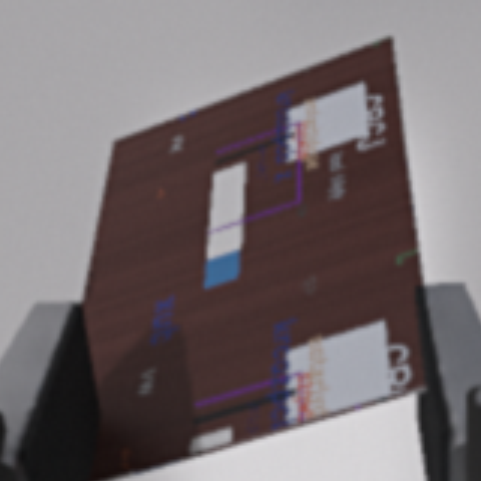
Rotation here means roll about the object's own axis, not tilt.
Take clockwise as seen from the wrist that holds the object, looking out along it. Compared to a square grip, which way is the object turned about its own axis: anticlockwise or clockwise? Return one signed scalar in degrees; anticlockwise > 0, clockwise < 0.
+19.3

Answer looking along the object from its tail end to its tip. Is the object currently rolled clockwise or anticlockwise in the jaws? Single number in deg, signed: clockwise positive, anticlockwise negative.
-19.3

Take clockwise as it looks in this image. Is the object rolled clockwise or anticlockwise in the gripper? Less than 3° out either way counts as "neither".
Anticlockwise
